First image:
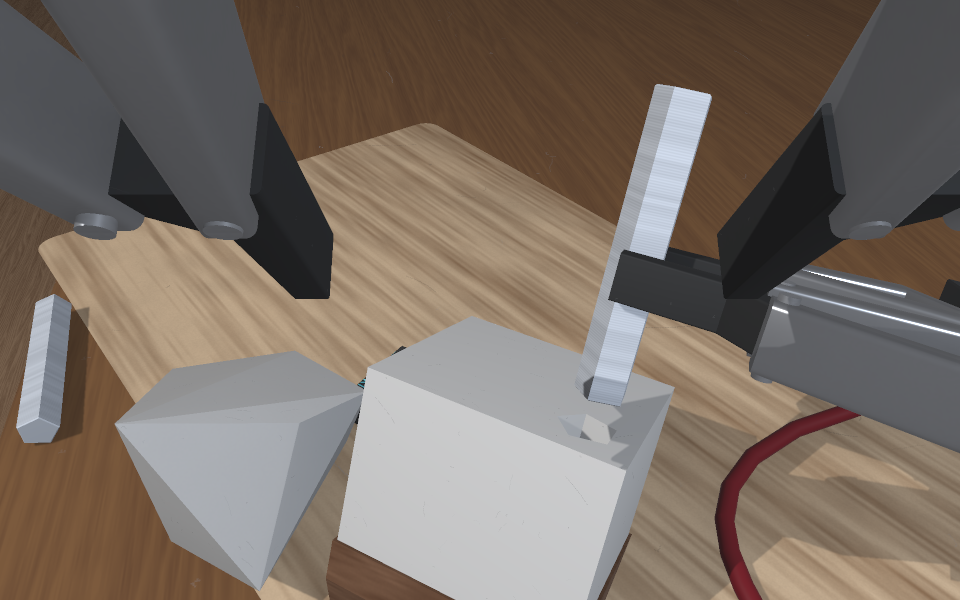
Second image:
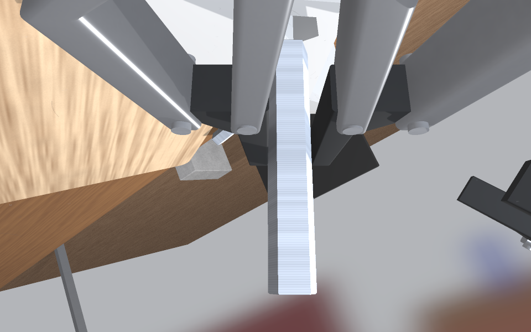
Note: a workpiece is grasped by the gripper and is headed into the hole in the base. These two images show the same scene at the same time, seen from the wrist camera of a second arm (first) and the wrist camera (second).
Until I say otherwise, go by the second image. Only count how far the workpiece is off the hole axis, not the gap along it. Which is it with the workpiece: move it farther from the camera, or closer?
Move it farther from the camera, 1.0 mm.

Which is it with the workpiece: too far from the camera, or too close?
Too close to the camera, 1.0 mm.

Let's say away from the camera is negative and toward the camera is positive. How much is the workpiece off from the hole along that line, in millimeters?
+1.0 mm

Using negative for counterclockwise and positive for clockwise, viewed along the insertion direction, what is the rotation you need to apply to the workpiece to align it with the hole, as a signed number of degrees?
+5.7°

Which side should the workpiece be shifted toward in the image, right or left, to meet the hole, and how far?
Right, 3.6 mm

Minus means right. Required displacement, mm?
-3.6 mm

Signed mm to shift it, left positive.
-3.6 mm
